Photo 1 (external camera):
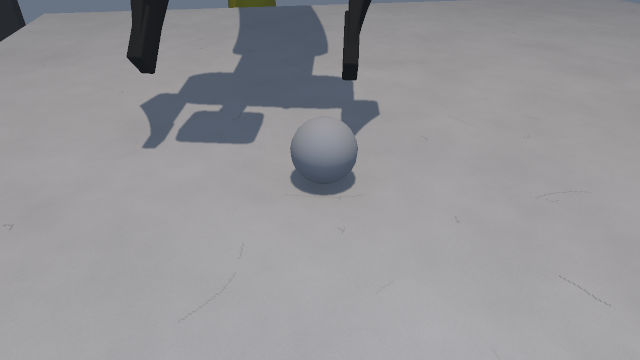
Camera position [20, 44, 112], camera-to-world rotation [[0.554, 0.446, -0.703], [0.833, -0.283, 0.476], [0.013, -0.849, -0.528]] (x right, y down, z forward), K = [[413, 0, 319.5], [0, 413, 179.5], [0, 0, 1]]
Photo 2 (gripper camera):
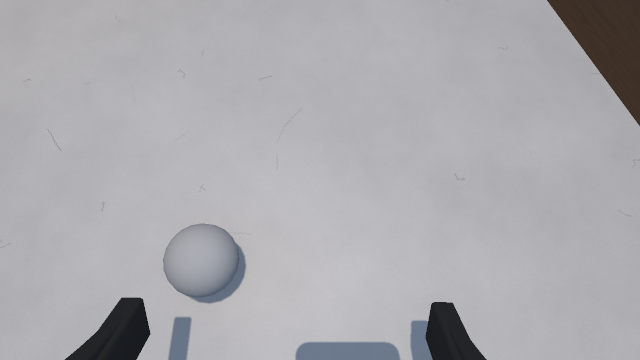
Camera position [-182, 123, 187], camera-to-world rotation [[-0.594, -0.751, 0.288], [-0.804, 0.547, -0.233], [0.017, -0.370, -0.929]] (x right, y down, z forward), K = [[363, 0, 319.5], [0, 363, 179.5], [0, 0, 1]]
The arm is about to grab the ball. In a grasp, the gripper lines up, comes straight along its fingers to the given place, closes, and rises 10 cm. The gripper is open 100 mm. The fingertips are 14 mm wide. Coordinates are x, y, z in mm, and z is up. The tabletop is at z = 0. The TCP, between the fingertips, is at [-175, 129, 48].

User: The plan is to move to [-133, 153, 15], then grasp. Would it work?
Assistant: Yes.
